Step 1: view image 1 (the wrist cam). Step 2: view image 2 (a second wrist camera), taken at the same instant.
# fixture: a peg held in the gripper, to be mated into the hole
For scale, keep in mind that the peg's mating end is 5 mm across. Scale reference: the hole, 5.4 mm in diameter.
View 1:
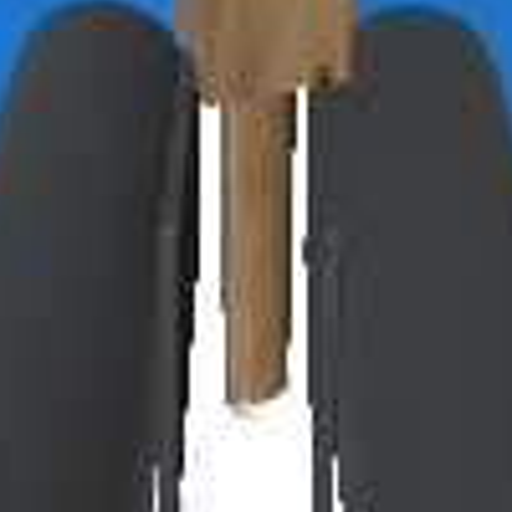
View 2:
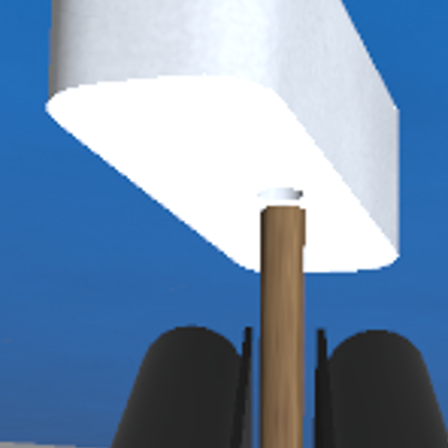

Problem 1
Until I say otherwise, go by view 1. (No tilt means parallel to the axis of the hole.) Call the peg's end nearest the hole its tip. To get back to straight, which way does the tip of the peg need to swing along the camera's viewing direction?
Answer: Away from the camera
